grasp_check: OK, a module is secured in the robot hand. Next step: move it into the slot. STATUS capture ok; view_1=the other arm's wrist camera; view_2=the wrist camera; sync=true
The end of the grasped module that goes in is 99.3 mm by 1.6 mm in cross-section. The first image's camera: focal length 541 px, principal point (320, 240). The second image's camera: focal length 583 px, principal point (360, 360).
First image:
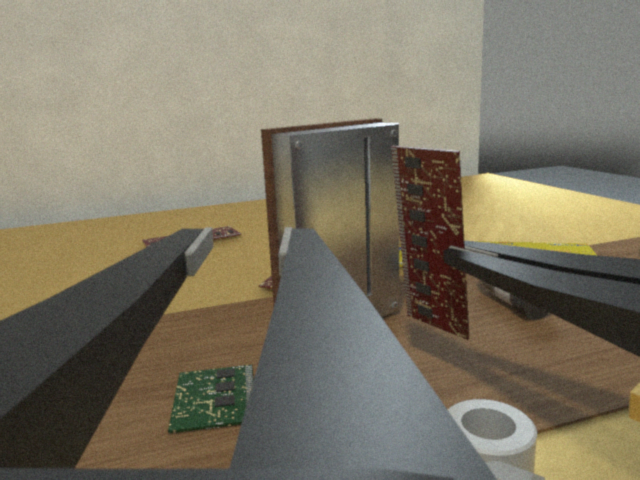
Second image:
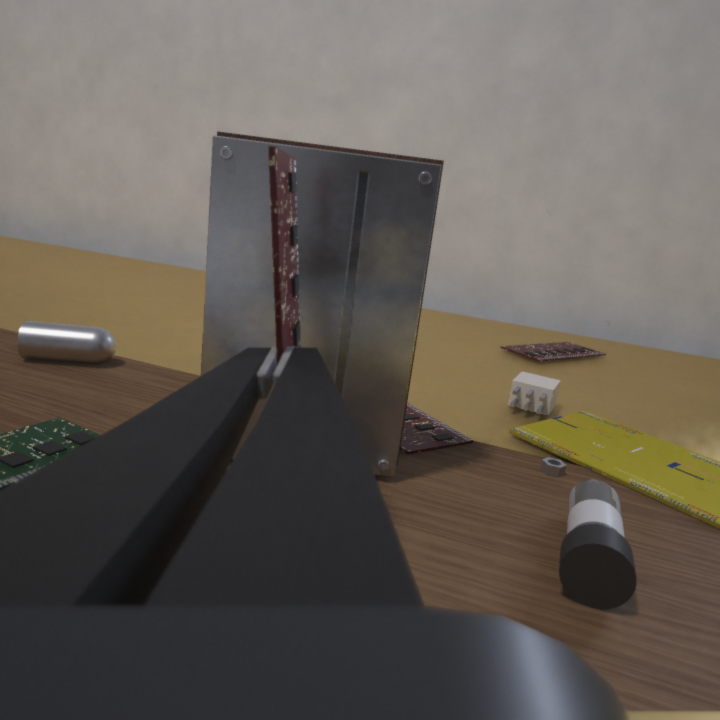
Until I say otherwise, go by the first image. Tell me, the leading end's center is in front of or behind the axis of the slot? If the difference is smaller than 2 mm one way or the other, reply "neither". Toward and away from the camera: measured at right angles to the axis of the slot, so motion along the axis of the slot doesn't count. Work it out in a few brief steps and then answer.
Leading end at (400, 235), slot at (368, 219)
Gap along the axis ≈ 42.8 mm
Pushed straight in, it lands at (349, 222)
Its miss has a component of 17.2 px toward the viewer
Scale that way ≈ 1.18 px/mm
Offset = 17.2 / 1.18 = 14.6 mm
Answer: In front

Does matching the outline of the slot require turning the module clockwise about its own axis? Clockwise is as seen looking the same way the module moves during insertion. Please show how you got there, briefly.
Across its leading end, its midline runs from (392, 150) to (407, 311)
Matched to the slot, that would run from (400, 149) to (400, 314)
So it's rolled about 7° anticlockwise
Answer: Yes
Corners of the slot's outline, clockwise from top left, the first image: (364, 139), (368, 139), (371, 292), (367, 293)
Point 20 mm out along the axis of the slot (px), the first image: (391, 224)
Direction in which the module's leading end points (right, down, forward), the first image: [-0.61, -0.19, 0.77]
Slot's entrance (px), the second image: (348, 307)
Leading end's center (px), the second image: (297, 323)
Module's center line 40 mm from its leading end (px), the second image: (281, 357)
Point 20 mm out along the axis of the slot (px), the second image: (347, 317)
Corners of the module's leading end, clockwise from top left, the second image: (290, 167), (295, 167), (304, 460), (299, 460)
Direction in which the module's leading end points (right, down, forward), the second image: [0.00, -0.27, 0.96]
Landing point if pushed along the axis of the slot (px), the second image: (309, 301)
